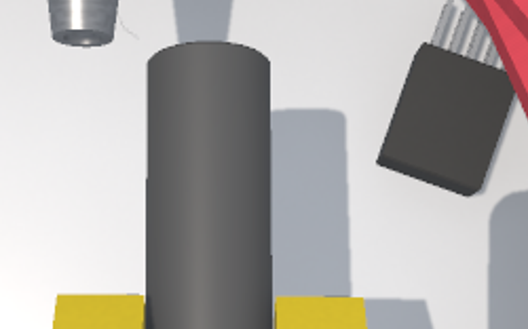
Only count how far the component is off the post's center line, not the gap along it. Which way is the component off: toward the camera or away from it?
Away from the camera, 1 mm.
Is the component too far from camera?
Yes
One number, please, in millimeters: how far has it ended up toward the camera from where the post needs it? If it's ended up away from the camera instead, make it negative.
-1 mm
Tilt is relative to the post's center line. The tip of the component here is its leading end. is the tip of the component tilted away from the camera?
yes
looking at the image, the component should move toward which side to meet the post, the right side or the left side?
the left side
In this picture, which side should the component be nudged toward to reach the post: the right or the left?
It should be nudged toward the left.
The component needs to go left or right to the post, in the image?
Left
